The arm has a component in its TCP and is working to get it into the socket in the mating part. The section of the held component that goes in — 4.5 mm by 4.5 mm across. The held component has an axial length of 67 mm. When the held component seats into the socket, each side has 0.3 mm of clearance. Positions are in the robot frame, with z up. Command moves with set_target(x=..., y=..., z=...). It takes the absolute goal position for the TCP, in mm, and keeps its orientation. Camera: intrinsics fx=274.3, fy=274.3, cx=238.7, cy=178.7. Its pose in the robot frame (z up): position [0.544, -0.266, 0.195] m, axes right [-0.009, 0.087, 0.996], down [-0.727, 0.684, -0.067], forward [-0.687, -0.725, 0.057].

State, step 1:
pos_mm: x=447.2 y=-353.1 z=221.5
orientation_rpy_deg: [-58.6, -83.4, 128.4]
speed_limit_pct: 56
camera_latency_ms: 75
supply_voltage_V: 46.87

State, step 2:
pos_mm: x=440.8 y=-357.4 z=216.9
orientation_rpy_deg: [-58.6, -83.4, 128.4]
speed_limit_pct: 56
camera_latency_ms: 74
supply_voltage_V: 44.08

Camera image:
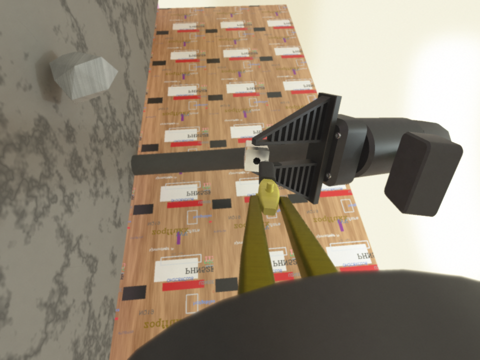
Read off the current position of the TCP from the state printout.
x=440.8 y=-357.4 z=216.9
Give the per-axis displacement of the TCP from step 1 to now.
x=-6.4 y=-4.3 z=-4.6
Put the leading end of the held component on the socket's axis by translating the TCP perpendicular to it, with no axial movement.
set_target(x=439.9, y=-357.6, z=210.9)
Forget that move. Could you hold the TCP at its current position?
set_target(x=440.8, y=-357.4, z=216.9)
